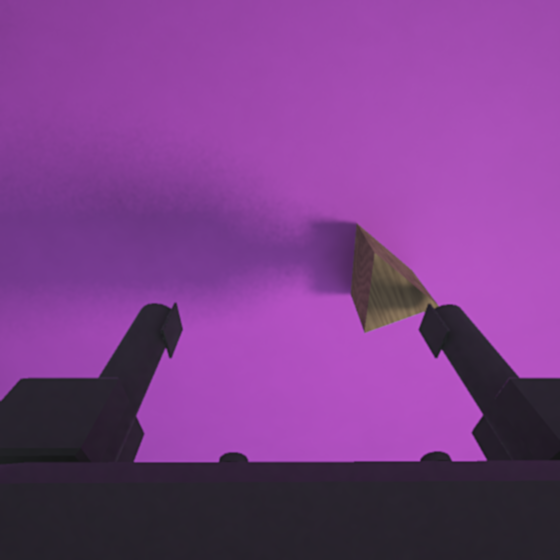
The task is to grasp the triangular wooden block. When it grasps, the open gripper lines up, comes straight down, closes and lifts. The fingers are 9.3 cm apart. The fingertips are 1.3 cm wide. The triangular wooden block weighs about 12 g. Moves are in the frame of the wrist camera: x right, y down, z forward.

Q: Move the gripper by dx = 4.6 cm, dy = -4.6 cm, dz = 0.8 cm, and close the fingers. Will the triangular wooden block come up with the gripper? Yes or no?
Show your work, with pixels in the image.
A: Open fingertips: (299, 201) and (523, 203)
Their height above the table: 0.9 cm
Way in: clear.
Between the pads: nothing. They close 0.6 cm to the side of it.
Answer: No

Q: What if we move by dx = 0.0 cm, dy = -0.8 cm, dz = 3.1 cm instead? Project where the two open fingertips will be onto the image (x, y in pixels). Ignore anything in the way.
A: (202, 291) and (391, 291)
